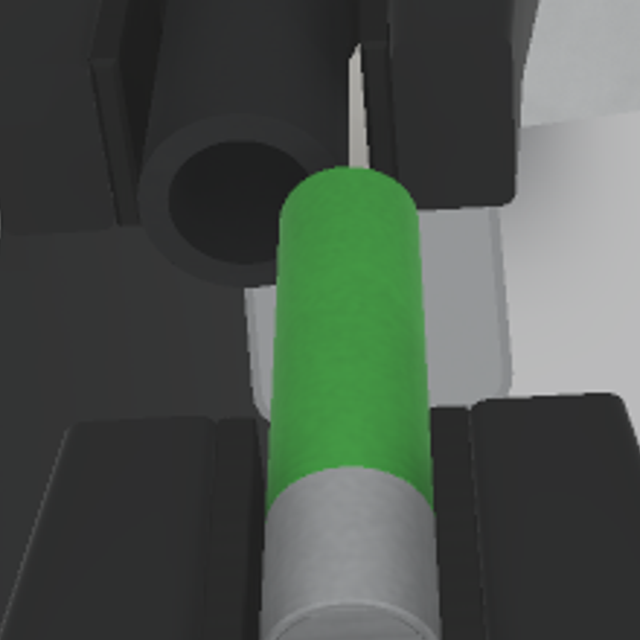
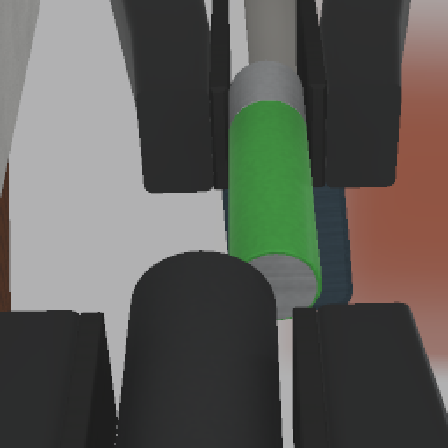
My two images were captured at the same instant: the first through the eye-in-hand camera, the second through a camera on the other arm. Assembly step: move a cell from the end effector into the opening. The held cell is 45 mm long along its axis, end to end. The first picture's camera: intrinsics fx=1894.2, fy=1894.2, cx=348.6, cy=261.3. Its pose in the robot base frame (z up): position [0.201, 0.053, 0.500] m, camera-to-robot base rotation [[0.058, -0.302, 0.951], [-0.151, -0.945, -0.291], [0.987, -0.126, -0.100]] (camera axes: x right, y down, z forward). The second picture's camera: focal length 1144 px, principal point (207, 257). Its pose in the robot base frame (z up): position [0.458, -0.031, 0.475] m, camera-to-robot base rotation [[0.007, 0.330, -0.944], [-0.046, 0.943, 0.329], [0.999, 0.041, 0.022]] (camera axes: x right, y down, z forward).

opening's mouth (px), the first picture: (243, 203)
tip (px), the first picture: (349, 221)
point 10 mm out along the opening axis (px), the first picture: (237, 282)
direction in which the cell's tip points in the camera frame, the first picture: [0.00, -0.59, 0.81]
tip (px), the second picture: (275, 288)
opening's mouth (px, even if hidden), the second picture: (203, 307)
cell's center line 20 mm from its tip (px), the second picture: (270, 187)
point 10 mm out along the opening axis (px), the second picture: (204, 252)
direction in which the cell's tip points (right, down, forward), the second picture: [-0.02, 0.62, -0.79]
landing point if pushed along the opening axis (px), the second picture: (276, 303)
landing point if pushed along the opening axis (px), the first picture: (349, 201)

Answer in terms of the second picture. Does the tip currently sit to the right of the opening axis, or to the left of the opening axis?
right

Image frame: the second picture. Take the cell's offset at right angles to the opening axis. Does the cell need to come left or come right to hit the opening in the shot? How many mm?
Left, 8.1 mm

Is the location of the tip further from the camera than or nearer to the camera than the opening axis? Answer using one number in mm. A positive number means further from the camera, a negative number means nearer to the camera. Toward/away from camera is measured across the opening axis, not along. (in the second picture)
-0.6

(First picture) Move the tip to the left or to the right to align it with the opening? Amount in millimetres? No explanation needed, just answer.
8.1 mm left

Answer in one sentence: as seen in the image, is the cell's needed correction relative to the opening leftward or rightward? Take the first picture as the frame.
Its needed correction is leftward.

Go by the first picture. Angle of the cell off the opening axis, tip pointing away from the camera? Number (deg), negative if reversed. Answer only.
0

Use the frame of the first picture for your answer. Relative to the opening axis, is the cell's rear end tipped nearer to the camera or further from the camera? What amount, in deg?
0 degrees
